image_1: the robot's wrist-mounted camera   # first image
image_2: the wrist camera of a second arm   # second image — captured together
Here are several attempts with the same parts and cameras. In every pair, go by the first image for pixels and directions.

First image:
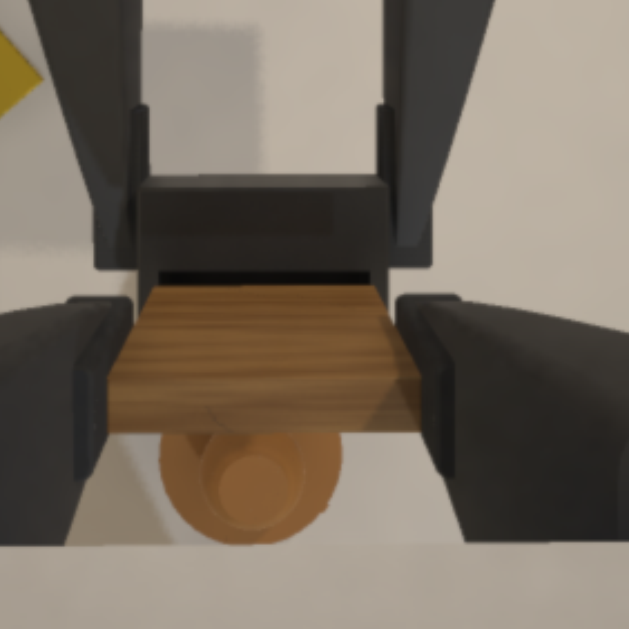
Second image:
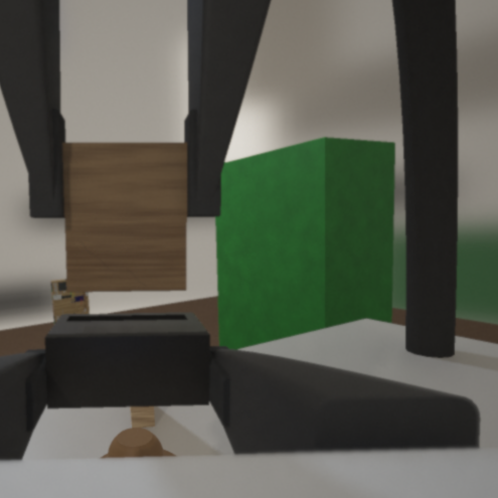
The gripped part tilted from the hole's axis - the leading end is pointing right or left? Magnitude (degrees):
0 degrees

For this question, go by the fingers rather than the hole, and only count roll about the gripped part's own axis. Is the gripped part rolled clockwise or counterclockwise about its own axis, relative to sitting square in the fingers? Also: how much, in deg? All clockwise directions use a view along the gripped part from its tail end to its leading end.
0 degrees

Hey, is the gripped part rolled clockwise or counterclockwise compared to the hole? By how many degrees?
0 degrees

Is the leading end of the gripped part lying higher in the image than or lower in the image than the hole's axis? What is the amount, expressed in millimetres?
0.0 mm

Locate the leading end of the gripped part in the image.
[264, 305]

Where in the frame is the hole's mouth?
[264, 291]

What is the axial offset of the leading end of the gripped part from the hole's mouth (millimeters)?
9.6

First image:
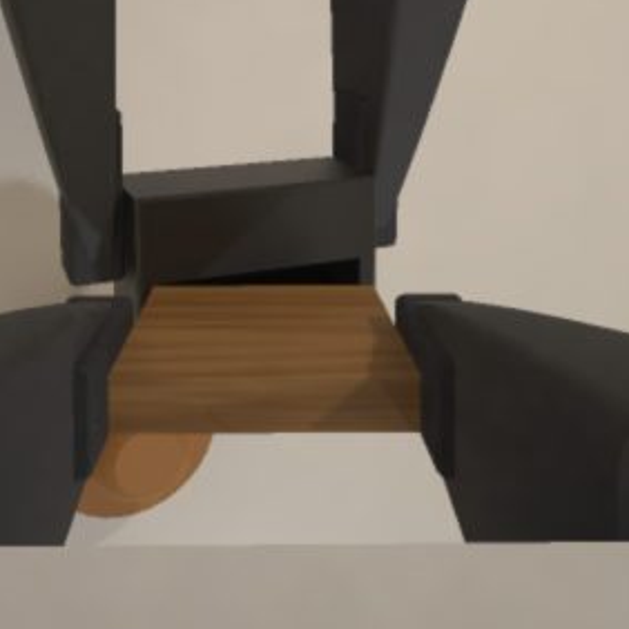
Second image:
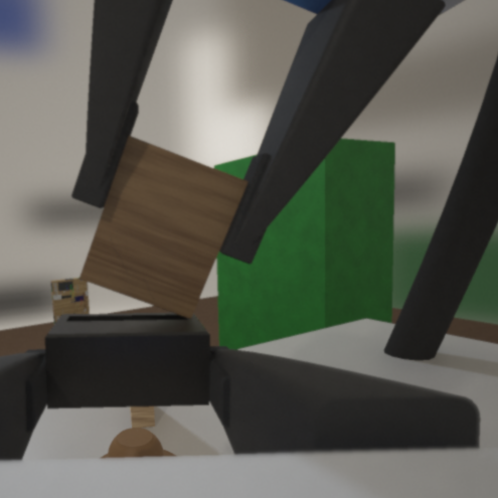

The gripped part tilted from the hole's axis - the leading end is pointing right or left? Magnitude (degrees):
21 degrees right

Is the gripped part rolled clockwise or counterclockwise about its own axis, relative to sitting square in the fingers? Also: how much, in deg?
0 degrees

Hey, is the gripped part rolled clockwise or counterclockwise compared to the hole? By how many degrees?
1 degree clockwise

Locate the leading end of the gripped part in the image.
[264, 305]

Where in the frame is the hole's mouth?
[264, 290]

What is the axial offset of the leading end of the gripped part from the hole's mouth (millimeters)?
7.3
